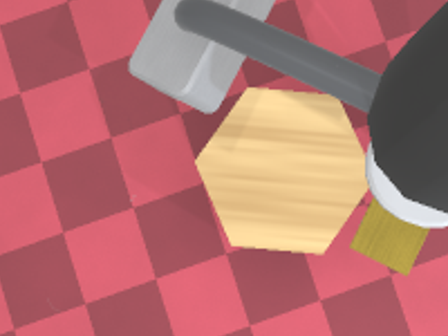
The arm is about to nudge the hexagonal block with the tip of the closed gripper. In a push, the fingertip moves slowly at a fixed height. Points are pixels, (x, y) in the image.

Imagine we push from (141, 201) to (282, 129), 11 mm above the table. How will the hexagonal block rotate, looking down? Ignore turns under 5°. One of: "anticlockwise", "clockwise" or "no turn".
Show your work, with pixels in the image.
In the image, it goes mostly right.
The center of mass is at (287, 171).
The push's line passes above the center of mass.
Pushing right, above the center of mass, turns it clockwise.
Answer: clockwise
